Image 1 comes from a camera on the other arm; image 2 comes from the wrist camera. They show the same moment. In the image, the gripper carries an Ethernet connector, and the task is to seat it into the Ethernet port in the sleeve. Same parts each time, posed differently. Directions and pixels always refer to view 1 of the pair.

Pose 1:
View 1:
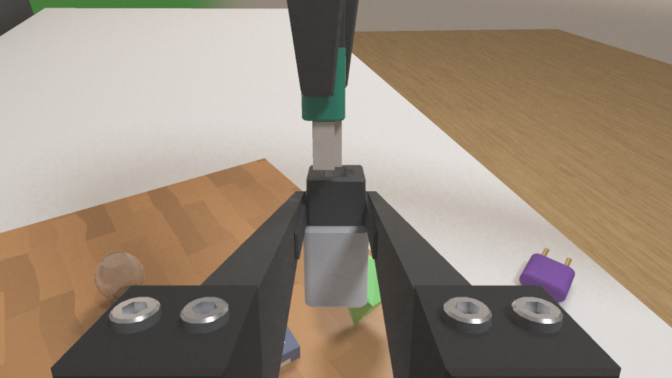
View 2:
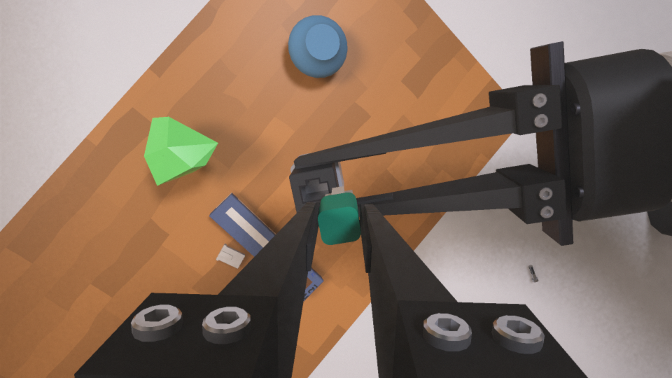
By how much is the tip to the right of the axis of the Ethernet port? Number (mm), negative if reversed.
-4
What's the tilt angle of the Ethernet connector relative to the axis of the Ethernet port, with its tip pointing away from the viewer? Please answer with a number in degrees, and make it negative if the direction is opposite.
0
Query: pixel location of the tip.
(324, 165)
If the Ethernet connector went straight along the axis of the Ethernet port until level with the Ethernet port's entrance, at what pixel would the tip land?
(324, 181)
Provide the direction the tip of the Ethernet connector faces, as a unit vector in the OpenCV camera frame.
[0.00, 0.95, 0.31]

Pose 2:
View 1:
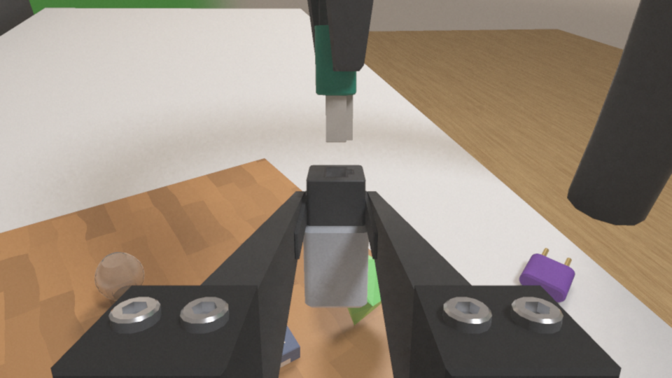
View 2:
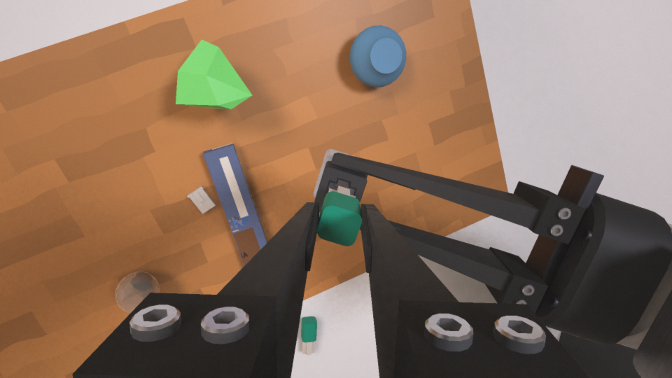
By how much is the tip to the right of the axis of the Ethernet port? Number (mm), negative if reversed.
0
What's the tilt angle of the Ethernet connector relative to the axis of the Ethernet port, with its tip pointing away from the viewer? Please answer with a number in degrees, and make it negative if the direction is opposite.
0
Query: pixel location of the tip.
(336, 139)
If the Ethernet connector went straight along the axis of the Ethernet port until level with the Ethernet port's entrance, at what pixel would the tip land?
(336, 172)
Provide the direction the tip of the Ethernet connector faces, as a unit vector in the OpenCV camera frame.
[0.00, 0.95, 0.31]

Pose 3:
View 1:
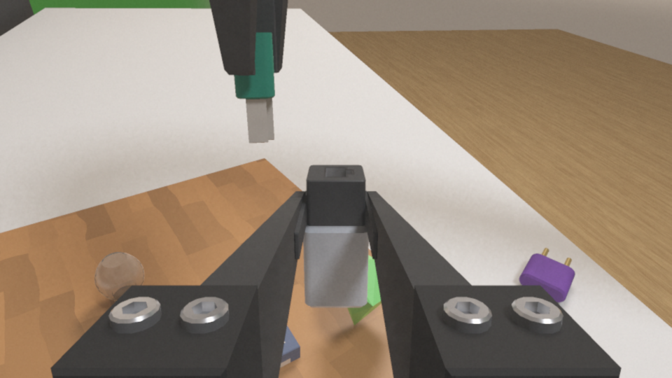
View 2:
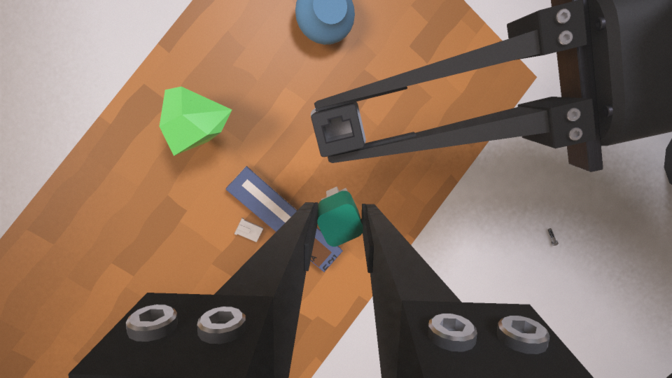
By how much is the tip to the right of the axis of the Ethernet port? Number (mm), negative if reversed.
-27
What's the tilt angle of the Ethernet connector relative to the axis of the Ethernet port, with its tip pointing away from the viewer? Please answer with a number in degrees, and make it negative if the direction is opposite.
3
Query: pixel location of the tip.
(258, 138)
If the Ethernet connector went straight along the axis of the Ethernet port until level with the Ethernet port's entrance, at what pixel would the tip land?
(260, 166)
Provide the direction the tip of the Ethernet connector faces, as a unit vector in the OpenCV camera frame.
[0.00, 0.93, 0.36]
